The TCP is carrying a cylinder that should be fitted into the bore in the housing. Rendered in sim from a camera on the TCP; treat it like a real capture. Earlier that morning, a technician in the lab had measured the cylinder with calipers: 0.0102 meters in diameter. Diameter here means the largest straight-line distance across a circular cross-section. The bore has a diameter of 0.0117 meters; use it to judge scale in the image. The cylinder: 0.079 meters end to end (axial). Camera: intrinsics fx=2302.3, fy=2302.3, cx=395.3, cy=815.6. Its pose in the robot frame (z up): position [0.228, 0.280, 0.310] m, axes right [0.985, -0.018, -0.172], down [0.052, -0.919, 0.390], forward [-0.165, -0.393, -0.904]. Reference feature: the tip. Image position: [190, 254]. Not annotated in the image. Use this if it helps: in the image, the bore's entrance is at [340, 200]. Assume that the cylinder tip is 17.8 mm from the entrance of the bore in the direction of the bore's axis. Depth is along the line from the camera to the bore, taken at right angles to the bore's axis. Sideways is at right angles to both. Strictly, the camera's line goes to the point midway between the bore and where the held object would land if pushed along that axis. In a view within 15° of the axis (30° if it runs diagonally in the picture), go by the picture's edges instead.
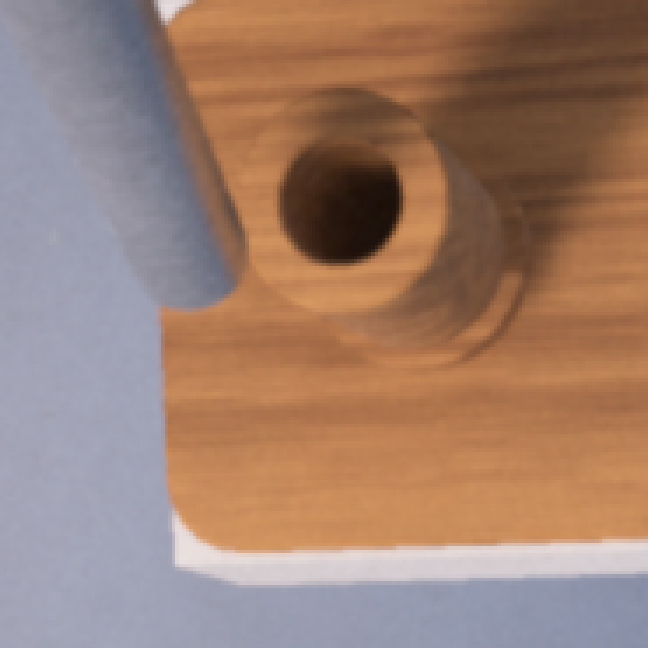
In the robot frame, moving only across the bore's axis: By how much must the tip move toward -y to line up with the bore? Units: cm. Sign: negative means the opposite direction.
-0.71
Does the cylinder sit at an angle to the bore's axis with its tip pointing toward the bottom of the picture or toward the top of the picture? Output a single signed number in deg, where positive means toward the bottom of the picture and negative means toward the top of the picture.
+16.0
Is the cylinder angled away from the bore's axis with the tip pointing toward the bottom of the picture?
Yes
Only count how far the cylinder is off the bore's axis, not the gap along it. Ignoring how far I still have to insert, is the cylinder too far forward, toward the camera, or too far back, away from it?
It's too far back.
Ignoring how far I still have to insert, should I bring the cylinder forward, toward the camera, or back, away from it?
I should bring it forward.
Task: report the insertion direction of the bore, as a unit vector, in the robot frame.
[0.02, -0.29, -0.96]
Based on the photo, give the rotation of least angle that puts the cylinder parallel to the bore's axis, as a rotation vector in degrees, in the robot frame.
[16, -4, 2]
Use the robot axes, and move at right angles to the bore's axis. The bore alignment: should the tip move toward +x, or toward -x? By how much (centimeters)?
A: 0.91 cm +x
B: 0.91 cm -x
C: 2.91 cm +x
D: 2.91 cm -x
A
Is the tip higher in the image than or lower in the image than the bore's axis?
Lower
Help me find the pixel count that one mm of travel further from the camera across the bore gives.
10.6
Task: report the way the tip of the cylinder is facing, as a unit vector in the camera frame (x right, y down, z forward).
[0.10, 0.17, 0.98]
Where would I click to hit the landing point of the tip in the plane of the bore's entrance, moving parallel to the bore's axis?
[243, 280]
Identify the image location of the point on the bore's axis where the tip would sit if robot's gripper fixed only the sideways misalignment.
[296, 166]
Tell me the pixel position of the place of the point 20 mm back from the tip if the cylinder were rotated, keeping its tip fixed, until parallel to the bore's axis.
[118, 219]
